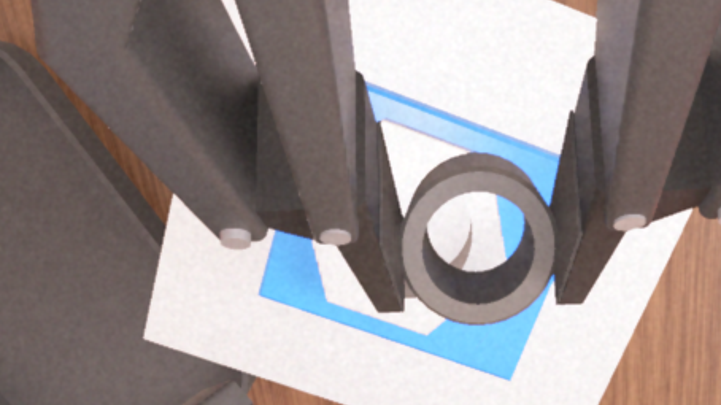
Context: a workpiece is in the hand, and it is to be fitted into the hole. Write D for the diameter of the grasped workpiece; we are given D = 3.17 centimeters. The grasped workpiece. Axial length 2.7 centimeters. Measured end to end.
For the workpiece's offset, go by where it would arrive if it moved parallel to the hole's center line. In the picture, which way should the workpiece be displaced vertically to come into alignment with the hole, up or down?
Down
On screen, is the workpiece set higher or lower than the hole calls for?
higher
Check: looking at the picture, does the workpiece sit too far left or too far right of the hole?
Too far right
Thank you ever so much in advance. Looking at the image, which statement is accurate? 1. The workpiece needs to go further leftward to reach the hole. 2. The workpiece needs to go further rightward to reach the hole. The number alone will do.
1
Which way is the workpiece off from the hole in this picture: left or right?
right
